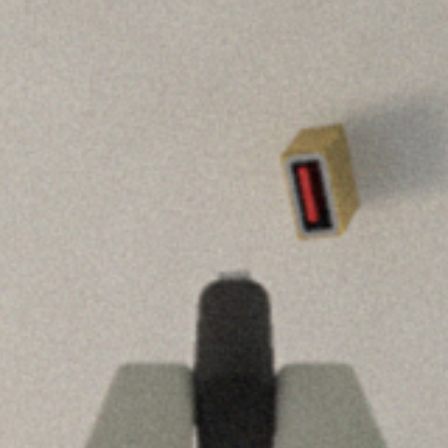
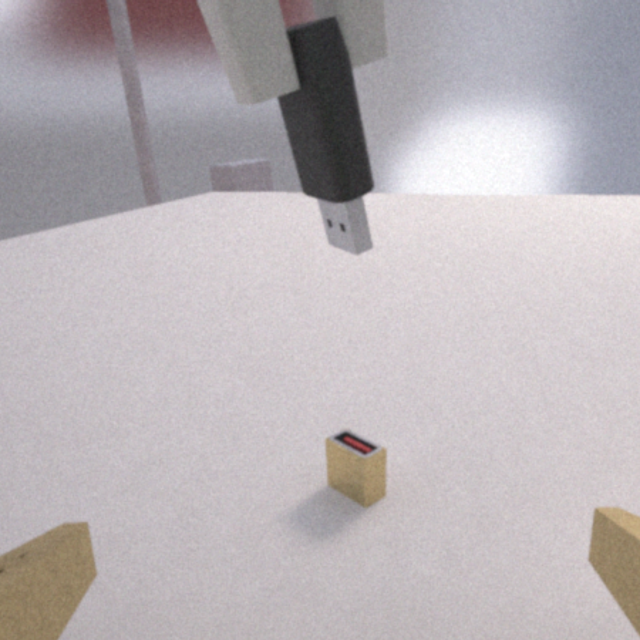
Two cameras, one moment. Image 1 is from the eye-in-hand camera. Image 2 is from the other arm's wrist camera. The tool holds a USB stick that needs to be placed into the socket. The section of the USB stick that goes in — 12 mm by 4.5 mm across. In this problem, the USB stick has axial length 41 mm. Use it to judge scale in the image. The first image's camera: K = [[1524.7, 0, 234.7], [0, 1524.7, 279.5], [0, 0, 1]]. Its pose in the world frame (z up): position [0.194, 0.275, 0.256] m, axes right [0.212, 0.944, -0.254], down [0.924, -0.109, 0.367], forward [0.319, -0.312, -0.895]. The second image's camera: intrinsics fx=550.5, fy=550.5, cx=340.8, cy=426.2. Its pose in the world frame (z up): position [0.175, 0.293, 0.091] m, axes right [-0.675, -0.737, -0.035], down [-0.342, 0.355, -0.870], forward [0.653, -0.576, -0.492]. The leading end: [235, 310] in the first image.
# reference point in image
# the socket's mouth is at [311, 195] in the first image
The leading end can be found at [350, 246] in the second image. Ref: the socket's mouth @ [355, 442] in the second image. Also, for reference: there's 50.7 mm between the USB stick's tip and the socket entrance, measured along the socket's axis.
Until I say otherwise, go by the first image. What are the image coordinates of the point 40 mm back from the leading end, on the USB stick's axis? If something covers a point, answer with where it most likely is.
[235, 433]
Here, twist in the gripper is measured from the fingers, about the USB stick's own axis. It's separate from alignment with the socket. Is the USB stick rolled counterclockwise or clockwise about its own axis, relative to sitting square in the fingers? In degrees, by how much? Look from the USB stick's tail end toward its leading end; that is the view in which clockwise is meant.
counterclockwise, 1°
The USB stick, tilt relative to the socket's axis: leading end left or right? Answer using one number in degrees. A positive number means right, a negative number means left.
-15
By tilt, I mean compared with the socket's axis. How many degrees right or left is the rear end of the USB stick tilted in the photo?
15° right.
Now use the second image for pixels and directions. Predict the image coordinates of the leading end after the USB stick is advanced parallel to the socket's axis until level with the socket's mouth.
[355, 442]
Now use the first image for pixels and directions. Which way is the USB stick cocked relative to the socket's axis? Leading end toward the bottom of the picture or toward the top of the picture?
down
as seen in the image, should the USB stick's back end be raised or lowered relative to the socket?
it should be lowered.
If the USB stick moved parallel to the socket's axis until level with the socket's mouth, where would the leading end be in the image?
[311, 195]
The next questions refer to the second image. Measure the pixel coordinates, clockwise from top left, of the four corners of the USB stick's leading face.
[328, 245], [344, 237], [374, 248], [357, 256]
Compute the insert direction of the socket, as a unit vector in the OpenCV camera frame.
[0.03, 0.87, 0.49]
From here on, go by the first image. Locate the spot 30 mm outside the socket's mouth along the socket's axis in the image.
[270, 258]
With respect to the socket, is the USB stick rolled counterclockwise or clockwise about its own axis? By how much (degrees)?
clockwise, 11°
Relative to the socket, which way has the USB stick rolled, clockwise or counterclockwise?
clockwise
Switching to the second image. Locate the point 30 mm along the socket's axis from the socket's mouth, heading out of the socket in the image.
[352, 335]
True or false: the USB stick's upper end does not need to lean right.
false
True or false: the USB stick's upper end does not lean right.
true
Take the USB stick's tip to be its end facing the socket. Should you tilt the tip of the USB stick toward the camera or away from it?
toward
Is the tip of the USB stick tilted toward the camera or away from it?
away
